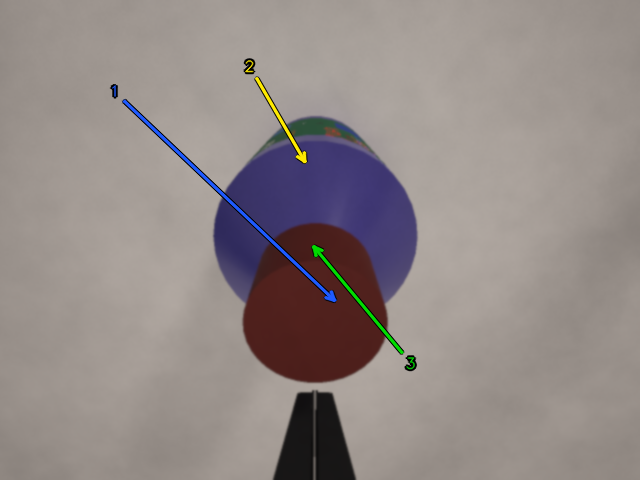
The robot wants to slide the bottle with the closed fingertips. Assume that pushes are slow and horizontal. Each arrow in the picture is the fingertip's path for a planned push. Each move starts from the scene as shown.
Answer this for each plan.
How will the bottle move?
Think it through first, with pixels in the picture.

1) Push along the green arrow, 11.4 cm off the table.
Center of mass: (315, 206)
Path: (401, 352) to (314, 246)
The push is 11.4 cm up, and the edge of the base is 3.0 cm past the center of mass.
Tipping takes table friction over about 0.3, and most tables have more.
Answer: It starts to tip over.

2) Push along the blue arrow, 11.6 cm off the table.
Center of mass: (315, 206)
Path: (124, 101) to (334, 300)
The push is 11.6 cm up, and the edge of the base is 3.0 cm past the center of mass.
Tipping takes table friction over about 0.3, and most tables have more.
Answer: It starts to tip over.
